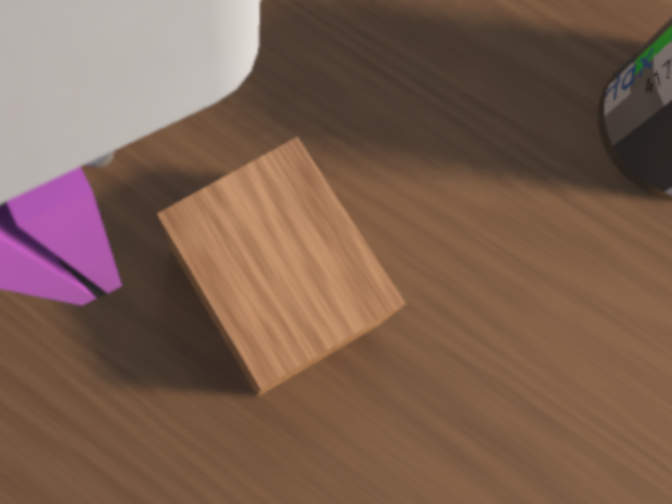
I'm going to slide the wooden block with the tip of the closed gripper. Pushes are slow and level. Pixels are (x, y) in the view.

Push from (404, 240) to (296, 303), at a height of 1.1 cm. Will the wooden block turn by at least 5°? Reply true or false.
true

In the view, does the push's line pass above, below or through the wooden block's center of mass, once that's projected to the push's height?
Below it
